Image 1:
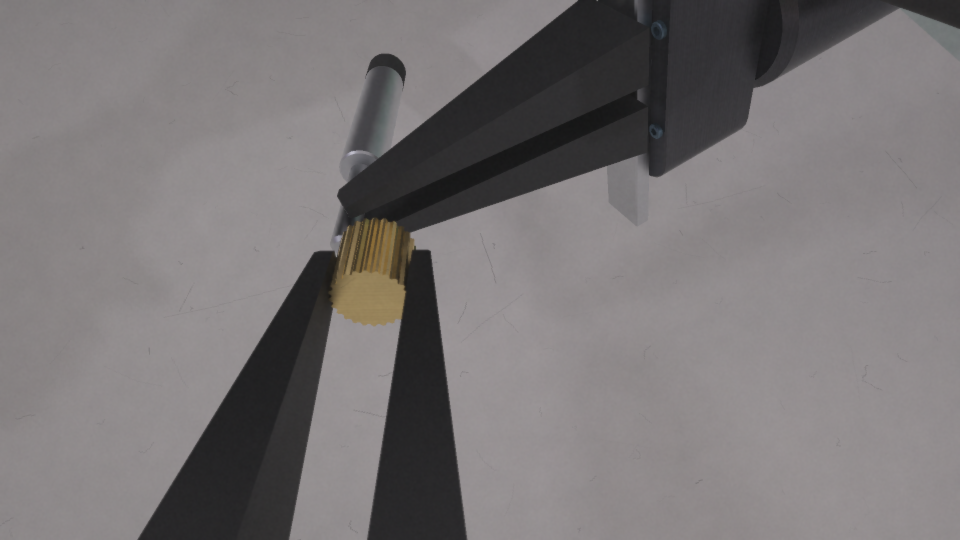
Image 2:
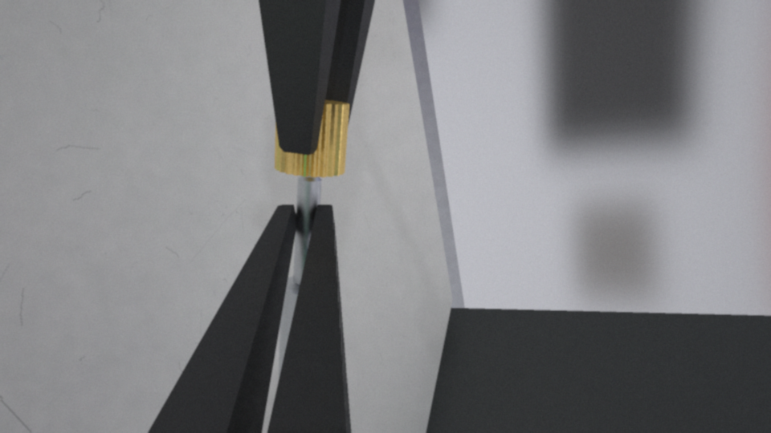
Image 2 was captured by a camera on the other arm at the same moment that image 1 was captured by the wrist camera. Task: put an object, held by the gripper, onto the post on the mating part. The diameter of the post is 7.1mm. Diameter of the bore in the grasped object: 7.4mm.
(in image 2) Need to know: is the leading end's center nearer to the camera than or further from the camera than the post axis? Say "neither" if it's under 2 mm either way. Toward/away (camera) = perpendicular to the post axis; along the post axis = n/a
nearer
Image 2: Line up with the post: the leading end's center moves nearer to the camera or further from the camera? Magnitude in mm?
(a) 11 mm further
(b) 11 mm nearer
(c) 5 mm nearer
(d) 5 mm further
a
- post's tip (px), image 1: [343, 248]
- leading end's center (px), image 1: [378, 246]
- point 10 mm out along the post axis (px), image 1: [336, 274]
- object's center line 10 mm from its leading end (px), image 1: [374, 274]
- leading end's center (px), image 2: [310, 169]
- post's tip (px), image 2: [309, 175]
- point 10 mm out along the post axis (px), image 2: [311, 142]
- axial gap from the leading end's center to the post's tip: 4 mm
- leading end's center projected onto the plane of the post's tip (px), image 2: [309, 183]
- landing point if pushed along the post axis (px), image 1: [380, 236]
